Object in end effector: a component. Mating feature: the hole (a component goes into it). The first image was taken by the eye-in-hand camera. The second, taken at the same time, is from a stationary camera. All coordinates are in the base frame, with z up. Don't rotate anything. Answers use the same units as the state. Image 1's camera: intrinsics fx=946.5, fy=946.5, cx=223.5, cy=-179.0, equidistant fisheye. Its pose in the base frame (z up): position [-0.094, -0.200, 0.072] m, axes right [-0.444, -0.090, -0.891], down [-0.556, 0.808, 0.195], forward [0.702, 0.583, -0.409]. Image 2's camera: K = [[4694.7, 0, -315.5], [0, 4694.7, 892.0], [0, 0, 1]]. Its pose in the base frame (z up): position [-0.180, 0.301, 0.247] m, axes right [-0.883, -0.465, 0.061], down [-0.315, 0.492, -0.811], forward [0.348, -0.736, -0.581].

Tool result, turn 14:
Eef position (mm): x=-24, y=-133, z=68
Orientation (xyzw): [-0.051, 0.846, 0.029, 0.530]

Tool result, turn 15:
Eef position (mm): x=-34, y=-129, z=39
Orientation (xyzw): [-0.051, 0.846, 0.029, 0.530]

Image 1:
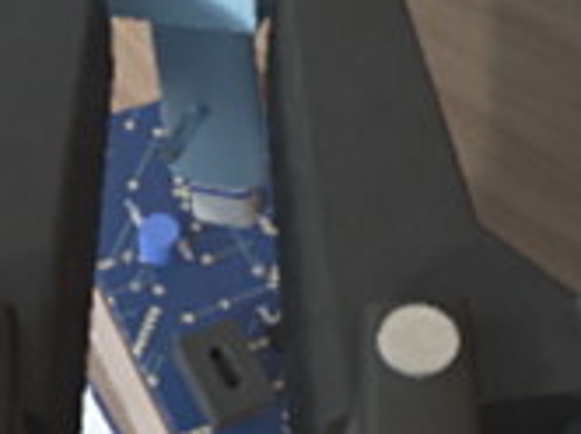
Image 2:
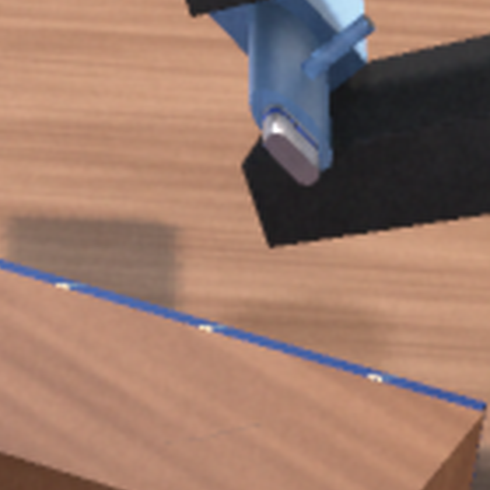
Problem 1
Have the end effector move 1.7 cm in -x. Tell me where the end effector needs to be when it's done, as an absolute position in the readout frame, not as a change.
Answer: x=-51, y=-129, z=39
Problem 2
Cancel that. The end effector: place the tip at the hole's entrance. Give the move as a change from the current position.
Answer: x=-4, y=41, z=-2
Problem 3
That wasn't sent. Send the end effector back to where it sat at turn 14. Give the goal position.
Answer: x=-24, y=-133, z=68
